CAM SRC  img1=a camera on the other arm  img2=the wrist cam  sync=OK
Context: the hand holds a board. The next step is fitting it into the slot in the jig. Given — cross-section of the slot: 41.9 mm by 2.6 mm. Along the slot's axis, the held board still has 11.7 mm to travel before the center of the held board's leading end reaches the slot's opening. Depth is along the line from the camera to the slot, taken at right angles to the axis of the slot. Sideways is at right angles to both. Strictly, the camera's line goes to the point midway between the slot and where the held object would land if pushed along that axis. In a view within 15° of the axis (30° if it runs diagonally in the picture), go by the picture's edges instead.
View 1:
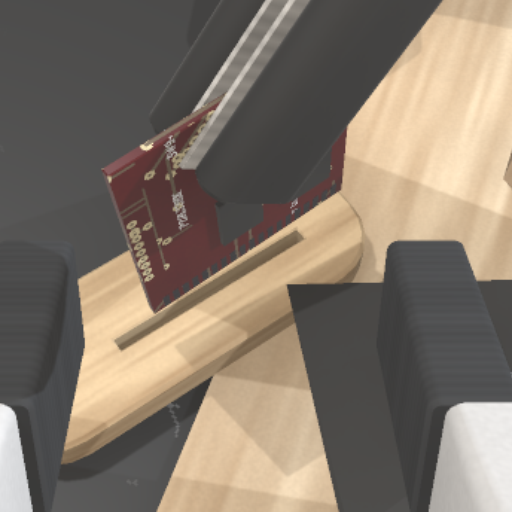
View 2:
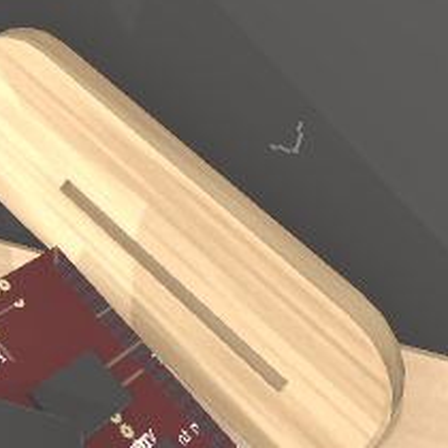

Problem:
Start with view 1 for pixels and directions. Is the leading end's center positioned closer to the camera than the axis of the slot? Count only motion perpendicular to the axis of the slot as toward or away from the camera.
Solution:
No
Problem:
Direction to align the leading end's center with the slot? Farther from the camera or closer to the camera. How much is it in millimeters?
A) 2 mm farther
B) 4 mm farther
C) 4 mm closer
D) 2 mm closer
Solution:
D
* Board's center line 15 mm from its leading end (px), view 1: (244,206)
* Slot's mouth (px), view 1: (212,286)
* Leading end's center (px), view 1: (247,247)
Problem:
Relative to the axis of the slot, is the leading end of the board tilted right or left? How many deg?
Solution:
Right, 4 degrees
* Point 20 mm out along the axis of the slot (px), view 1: (211,229)
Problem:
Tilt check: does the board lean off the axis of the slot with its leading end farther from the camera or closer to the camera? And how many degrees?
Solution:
Farther, 5 degrees
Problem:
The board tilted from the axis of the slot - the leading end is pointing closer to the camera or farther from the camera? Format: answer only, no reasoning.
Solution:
Farther
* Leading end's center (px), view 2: (154,359)
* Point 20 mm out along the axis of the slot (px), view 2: (100,343)
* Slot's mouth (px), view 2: (164,280)
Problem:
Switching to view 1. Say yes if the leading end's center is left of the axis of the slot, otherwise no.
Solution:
No
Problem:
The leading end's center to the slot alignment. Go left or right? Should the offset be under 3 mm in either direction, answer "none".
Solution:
Left
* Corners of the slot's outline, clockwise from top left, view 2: (65,178), (286,382), (277,394), (58,189)
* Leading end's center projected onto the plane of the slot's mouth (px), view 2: (189,320)
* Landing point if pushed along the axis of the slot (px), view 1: (246,280)
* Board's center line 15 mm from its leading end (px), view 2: (92,407)
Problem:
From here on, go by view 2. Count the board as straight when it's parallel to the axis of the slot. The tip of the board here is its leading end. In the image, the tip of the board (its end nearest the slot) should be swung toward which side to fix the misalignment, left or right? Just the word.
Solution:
left
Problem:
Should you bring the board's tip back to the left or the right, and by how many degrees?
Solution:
The left, 6°
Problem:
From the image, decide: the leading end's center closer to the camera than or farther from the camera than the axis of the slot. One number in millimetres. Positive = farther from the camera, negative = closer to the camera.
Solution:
2
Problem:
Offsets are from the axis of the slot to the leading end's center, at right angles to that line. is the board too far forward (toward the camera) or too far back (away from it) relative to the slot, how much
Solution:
too far back, 2 mm
